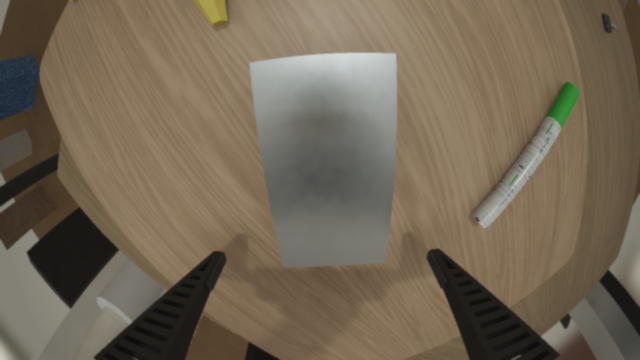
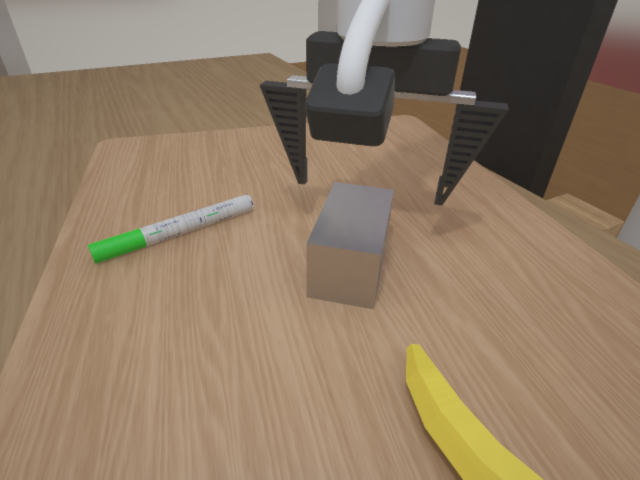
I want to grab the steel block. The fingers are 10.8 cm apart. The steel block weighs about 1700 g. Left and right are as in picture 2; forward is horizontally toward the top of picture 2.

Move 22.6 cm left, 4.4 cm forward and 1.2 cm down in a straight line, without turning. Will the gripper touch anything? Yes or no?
Yes
